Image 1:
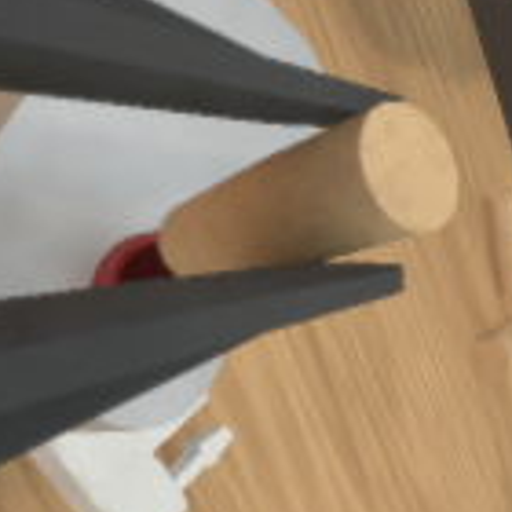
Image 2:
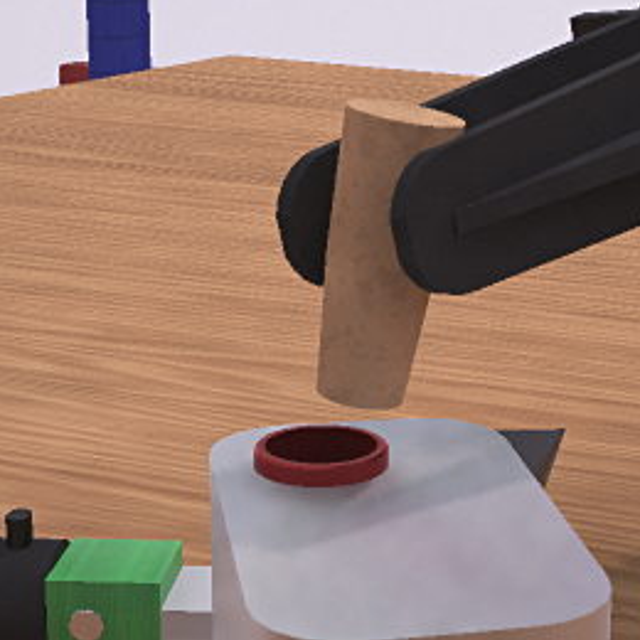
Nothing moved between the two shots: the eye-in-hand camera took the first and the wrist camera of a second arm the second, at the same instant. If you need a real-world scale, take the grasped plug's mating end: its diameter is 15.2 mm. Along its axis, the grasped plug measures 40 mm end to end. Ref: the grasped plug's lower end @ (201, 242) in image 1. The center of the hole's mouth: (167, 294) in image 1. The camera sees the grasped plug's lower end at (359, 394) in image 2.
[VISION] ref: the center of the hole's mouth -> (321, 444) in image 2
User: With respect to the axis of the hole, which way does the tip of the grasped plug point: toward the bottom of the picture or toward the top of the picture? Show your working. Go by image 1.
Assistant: Tip at (201, 242)
30 mm back along its center line: (352, 188)
If it were straight, that would be at (373, 214)
The difference has a component of 27.7 px toward the top of the picture
At about 7.94 px/mm, that's 27.7 / 7.94 = 3.5 mm
Its tail end leans asin(3.5 / 30) = 7° that way, so its tip points toward the bottom of the picture
Answer: Down
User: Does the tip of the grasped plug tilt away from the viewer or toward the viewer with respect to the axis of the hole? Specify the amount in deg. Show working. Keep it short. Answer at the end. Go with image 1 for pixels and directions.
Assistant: If it were straight, the grasped plug would be seen about 41° from end-on
It's seen about 36° from end-on
Its tail end leans 41 - 36 = 5° toward the viewer, so its tip points away from the viewer
Answer: 5° away
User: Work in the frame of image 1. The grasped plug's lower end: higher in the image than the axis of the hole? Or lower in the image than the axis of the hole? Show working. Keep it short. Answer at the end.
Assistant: Tip at (201, 242), hole at (167, 294)
Gap along the axis ≈ 8.8 mm
Pushed straight in, it lands at (157, 249)
Its miss has a component of 46.2 px toward the top of the picture
Scale that way ≈ 6.87 px/mm
Offset = 46.2 / 6.87 = 6.7 mm
Answer: Higher
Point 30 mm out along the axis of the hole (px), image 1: (330, 272)
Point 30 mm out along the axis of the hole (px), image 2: (321, 238)
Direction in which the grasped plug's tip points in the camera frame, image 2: [-0.19, 0.95, 0.26]
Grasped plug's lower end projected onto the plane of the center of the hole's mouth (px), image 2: (359, 454)
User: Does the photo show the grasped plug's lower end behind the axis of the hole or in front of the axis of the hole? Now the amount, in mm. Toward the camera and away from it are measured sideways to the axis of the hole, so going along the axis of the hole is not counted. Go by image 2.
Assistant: 4.2 mm in front
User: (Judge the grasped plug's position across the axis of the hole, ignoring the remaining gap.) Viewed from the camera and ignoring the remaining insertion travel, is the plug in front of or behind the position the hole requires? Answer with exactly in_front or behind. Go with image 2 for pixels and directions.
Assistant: in_front
